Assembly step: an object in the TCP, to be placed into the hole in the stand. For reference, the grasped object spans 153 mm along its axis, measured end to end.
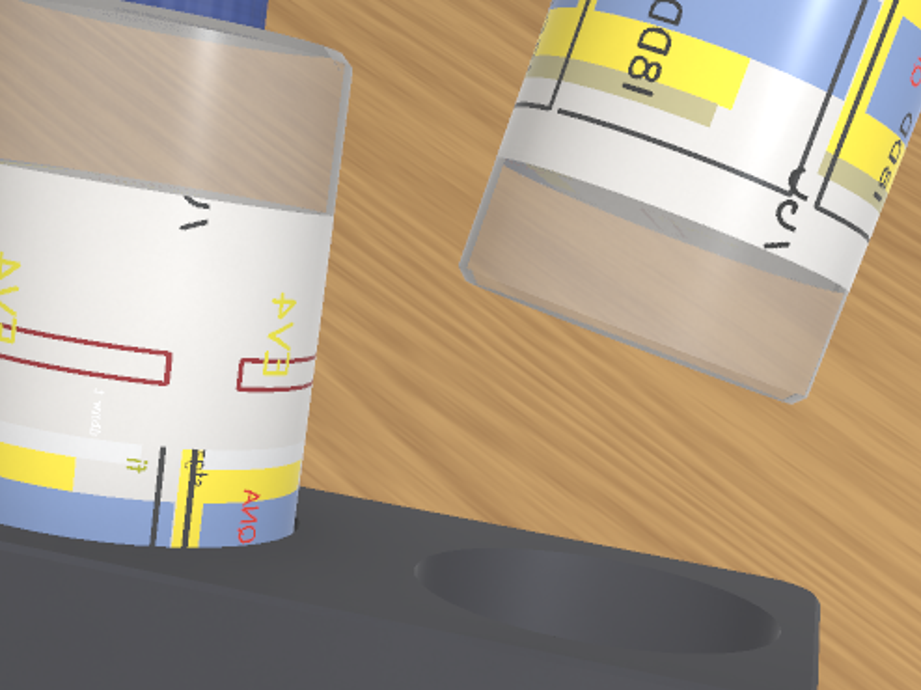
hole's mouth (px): (598, 596)
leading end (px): (629, 342)
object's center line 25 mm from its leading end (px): (680, 205)
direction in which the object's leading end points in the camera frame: [-0.35, 0.92, 0.15]
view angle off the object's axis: 89°
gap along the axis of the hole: 46 mm
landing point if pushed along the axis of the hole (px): (585, 593)
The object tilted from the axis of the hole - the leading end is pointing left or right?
left
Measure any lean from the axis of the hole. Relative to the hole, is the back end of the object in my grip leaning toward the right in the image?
Yes
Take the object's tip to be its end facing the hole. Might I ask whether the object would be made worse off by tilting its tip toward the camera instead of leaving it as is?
Yes
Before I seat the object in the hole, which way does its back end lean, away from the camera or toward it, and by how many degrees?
Away from the camera, by 3 degrees.
